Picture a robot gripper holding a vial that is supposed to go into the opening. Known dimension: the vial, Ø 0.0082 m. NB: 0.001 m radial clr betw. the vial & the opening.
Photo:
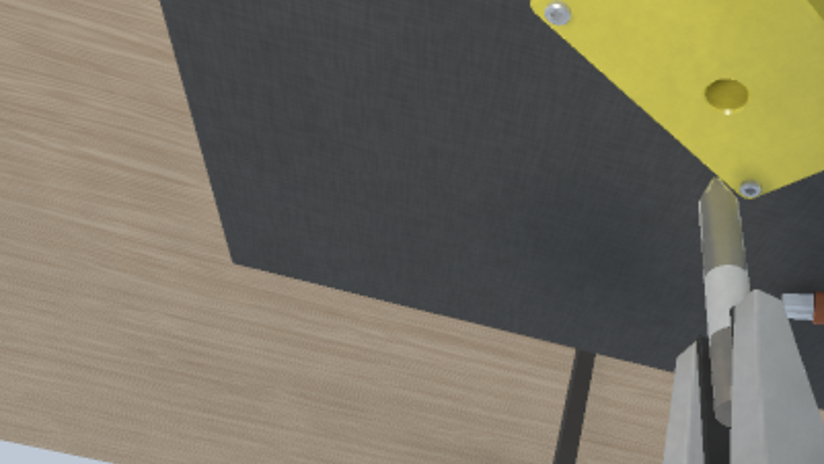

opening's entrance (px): (726, 97)
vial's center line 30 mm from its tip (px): (726, 284)

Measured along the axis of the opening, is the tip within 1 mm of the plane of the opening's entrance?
no
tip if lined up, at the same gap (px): (718, 182)
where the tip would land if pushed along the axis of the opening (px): (724, 96)
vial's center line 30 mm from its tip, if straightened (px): (703, 302)

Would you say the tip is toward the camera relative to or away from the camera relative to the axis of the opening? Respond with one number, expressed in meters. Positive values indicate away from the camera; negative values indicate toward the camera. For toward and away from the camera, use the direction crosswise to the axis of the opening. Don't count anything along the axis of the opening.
-0.0002

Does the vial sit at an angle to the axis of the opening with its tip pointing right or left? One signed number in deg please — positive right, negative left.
-7.5

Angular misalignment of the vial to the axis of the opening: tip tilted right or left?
left

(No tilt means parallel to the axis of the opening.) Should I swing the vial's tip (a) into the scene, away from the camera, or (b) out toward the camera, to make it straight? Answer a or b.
b

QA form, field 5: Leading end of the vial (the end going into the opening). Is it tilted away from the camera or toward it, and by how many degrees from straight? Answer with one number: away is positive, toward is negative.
11.5°
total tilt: 13.7°
